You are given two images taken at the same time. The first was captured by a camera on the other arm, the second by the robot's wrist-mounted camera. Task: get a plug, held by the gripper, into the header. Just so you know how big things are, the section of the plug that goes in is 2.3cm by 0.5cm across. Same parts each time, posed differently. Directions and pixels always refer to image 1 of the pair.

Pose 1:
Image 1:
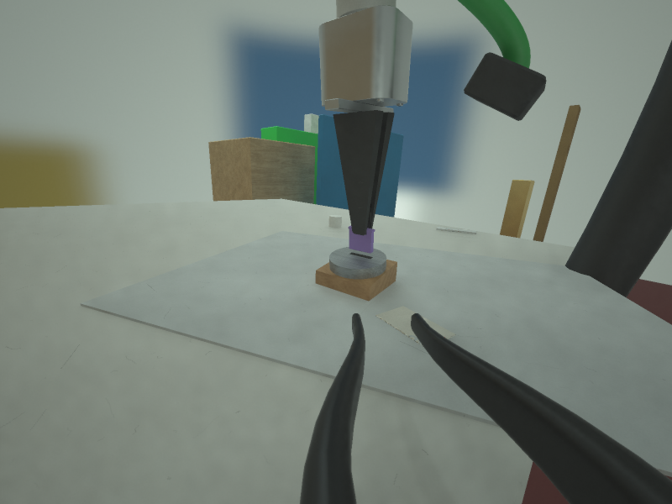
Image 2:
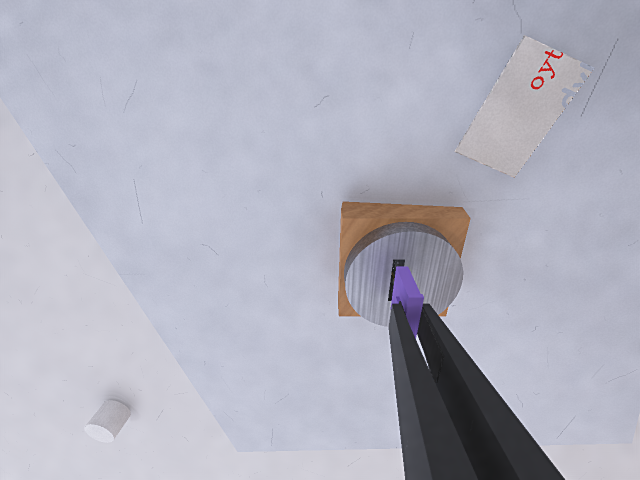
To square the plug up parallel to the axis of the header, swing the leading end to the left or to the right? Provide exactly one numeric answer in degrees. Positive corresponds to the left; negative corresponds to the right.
0
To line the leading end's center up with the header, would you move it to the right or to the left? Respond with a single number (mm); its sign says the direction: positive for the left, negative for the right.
0
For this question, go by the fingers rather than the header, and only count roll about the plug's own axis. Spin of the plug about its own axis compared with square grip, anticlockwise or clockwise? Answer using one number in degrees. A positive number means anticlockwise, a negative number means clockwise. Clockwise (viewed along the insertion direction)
0
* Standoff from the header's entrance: 5 mm

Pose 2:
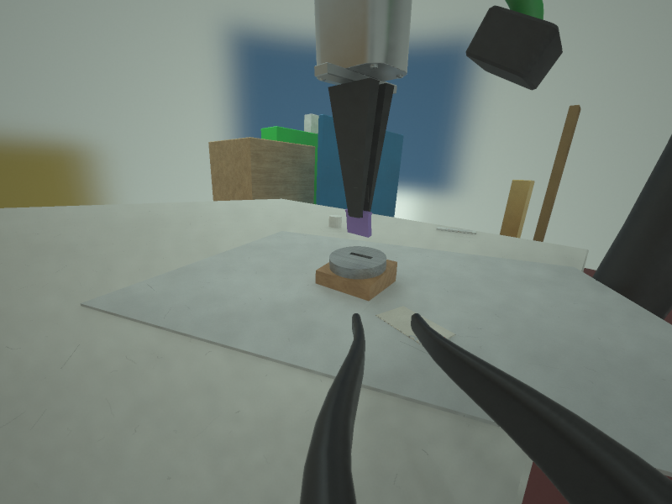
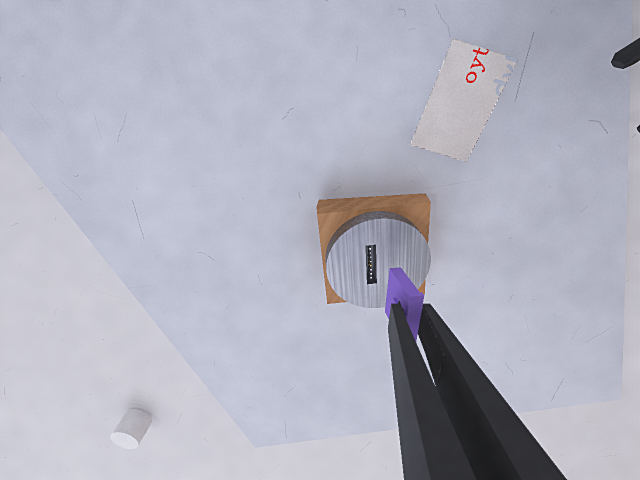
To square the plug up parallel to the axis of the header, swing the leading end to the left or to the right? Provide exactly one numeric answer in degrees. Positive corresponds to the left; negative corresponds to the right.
3
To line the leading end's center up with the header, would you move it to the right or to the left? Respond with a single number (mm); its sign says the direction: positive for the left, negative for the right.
-2
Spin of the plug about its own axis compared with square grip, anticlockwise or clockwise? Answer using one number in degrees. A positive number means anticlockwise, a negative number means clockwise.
0
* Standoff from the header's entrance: 23 mm

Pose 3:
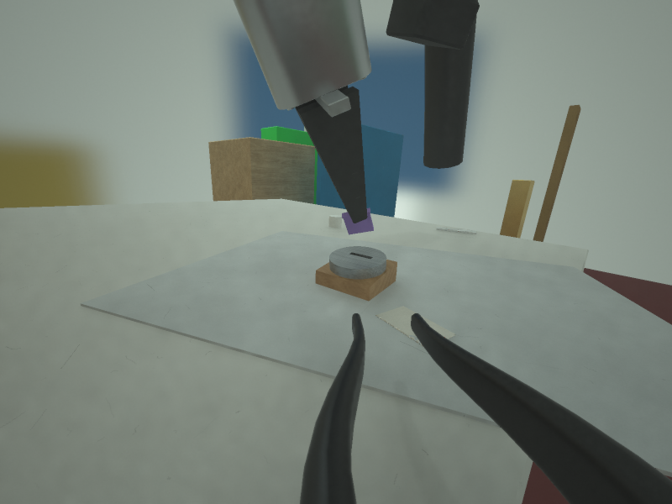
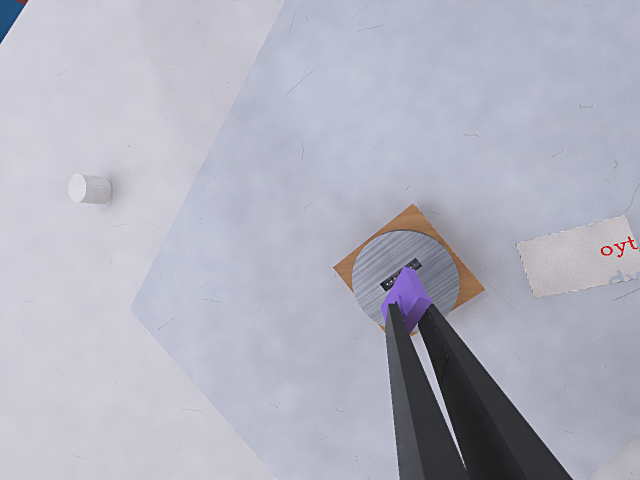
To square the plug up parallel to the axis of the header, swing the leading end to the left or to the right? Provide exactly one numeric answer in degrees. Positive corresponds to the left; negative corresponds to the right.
13
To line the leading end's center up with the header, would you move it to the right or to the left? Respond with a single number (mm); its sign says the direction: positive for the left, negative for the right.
0
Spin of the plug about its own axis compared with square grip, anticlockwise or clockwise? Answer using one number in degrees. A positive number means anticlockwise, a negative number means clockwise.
-20
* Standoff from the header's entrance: 24 mm

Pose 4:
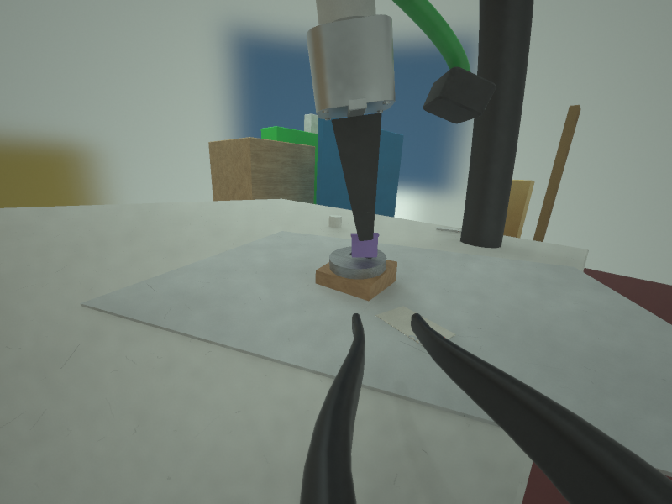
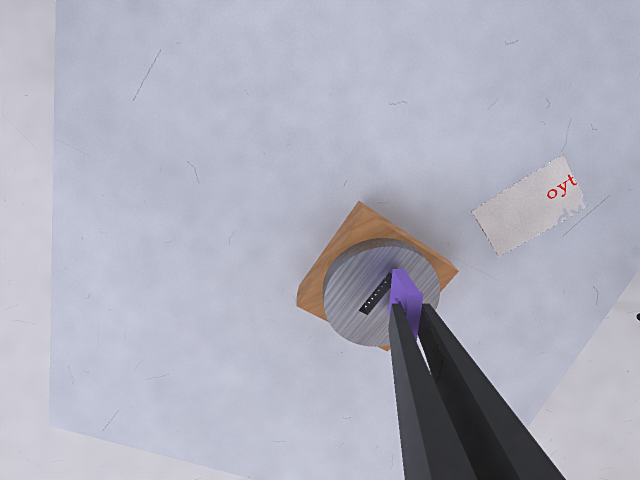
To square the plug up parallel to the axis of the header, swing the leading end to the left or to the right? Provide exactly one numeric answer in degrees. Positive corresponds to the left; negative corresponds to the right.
0
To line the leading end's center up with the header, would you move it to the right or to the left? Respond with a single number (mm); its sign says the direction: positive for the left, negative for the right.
3
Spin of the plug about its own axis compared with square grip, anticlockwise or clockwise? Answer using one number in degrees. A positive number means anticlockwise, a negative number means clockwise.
0
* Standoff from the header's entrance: 2 mm

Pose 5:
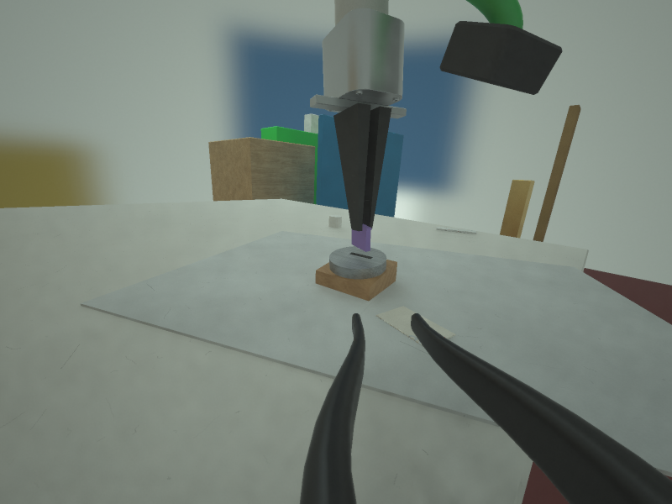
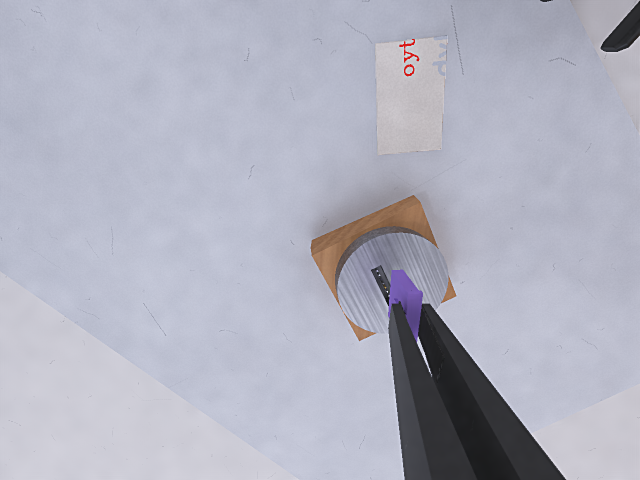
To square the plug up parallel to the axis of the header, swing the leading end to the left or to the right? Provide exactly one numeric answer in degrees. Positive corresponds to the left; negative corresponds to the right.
0
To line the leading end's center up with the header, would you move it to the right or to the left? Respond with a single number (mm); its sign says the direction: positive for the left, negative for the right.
0
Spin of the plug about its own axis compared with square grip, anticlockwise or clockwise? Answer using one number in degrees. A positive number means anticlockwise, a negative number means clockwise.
0
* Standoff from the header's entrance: 9 mm

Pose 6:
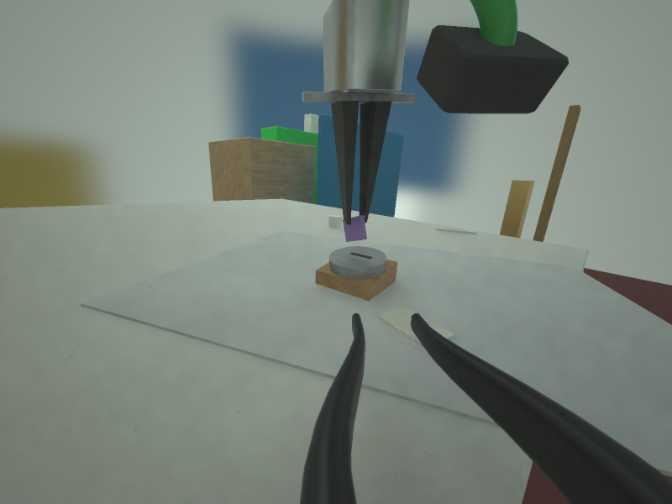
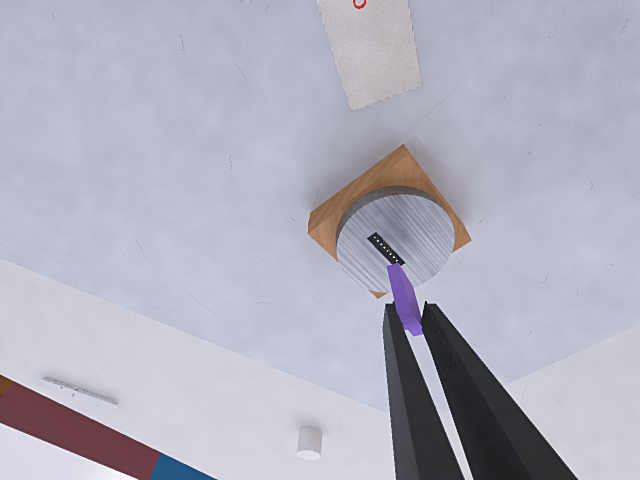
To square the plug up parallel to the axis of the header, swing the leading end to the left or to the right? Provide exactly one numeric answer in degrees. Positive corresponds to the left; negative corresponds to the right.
9
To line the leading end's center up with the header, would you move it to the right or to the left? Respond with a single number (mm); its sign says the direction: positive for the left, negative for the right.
-4
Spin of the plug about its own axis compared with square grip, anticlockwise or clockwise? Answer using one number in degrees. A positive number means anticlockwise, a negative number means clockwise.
28
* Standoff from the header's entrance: 14 mm
